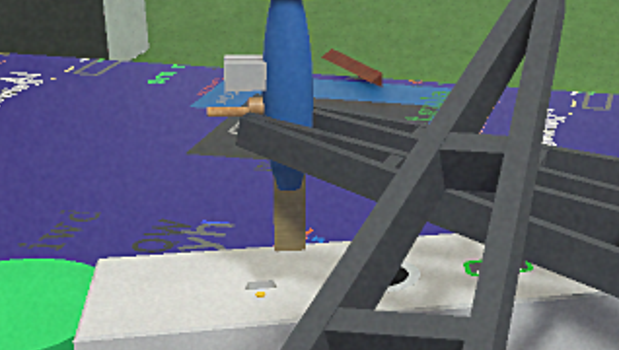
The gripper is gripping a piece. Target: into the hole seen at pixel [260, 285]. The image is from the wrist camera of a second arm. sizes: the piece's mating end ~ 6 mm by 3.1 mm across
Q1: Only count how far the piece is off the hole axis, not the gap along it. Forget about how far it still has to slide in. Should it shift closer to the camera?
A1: No
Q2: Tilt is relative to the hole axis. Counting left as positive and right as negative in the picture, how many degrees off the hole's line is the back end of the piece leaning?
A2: -2°
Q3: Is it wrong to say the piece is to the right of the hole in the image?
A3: No
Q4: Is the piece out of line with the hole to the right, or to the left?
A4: right
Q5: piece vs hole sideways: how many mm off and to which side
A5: 6.1 mm, right
